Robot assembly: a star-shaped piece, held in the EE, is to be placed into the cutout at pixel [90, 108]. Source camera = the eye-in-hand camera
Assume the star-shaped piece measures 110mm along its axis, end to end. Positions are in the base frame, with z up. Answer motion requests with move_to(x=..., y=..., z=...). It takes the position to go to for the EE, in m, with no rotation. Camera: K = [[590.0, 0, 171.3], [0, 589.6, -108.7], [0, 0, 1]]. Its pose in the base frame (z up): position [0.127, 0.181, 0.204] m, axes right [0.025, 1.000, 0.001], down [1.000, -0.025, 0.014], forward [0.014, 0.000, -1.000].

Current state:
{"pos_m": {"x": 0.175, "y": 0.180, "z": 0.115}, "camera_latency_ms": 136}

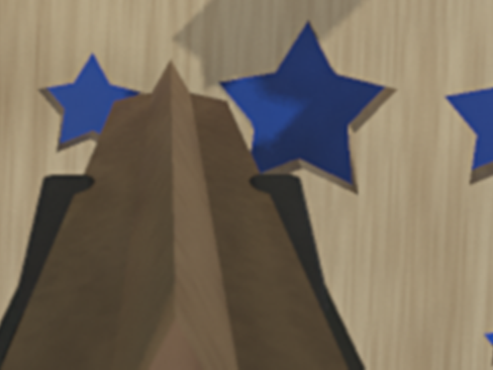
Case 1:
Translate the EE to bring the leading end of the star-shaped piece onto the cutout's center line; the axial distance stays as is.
move_to(x=0.176, y=0.159, z=0.115)

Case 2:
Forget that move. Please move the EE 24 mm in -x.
move_to(x=0.151, y=0.180, z=0.115)
